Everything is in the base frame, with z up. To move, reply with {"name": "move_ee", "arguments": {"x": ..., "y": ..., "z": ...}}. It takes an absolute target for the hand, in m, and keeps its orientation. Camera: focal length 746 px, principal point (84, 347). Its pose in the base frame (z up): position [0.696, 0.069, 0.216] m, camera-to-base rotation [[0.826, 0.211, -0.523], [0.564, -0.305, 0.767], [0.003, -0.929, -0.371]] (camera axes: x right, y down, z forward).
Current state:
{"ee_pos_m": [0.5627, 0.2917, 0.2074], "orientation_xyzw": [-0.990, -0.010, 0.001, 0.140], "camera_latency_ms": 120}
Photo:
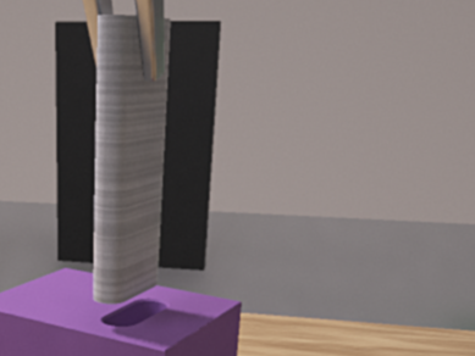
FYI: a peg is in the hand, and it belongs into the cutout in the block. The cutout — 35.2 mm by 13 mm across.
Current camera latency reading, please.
120 ms
